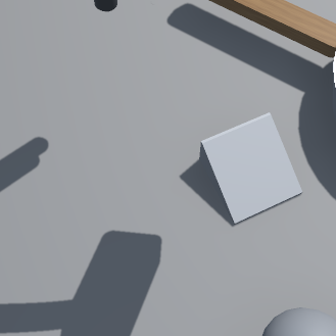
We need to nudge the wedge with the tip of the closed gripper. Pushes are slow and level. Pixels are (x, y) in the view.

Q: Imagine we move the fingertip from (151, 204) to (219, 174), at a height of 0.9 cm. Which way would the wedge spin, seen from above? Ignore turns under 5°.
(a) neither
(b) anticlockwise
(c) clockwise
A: a
